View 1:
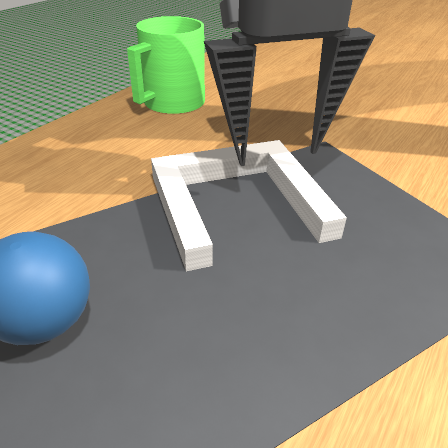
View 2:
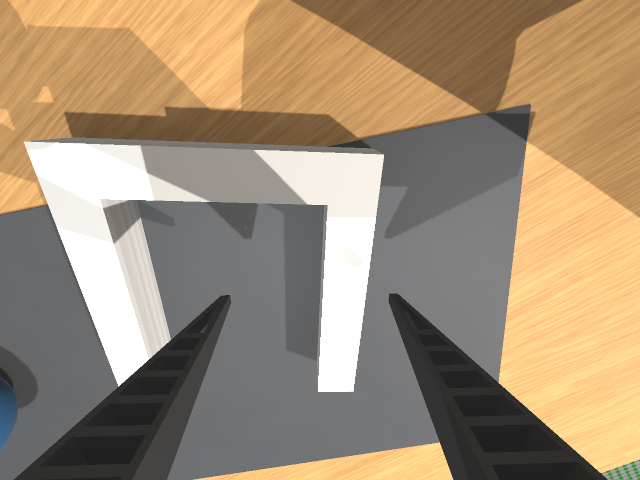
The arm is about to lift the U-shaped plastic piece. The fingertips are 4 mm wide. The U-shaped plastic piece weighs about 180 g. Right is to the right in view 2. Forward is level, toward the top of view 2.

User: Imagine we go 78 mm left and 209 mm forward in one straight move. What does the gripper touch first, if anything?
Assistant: The mug
